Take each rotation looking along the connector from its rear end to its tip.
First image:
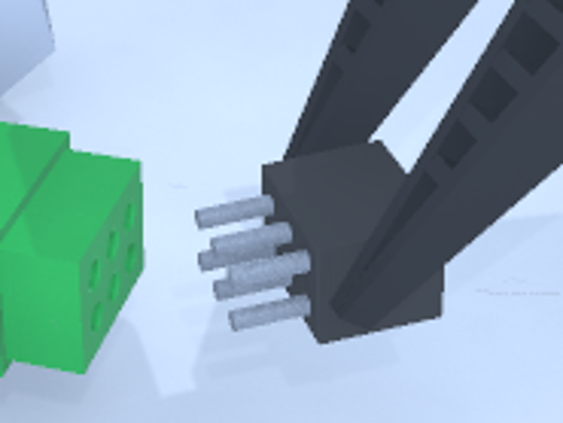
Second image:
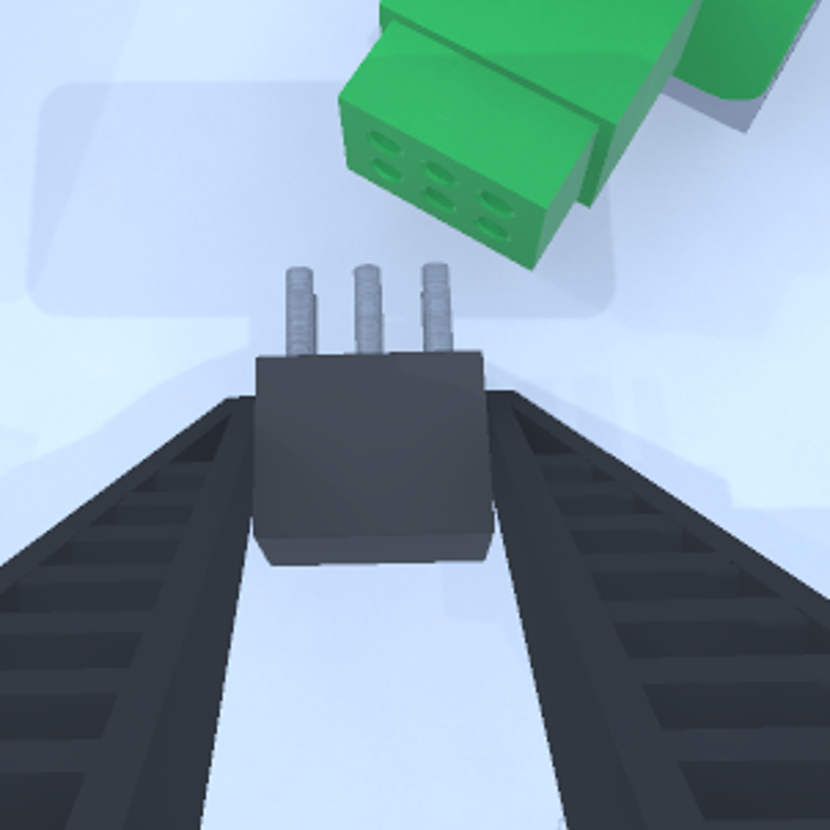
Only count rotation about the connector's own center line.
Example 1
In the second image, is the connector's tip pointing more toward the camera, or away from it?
away
